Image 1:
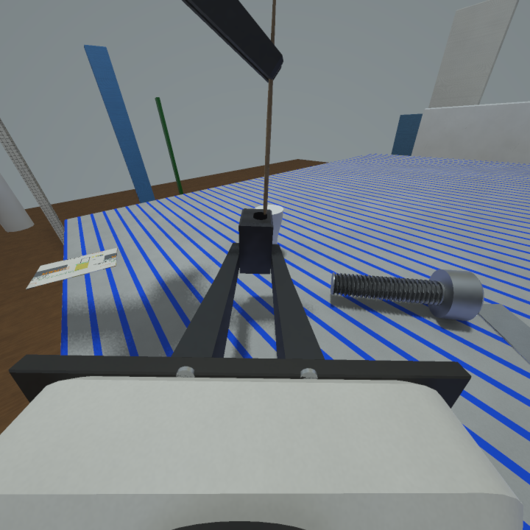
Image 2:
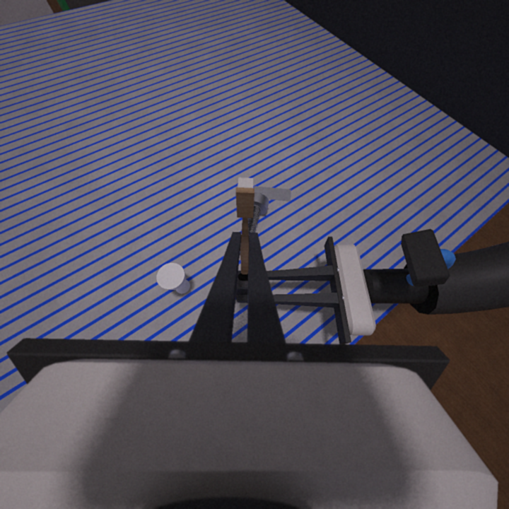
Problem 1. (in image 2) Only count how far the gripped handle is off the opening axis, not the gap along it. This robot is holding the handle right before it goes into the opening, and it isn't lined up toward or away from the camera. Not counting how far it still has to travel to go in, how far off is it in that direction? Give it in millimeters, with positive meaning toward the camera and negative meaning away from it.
-3.1 mm

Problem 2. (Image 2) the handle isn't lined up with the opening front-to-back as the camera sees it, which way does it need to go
forward, toward the camera
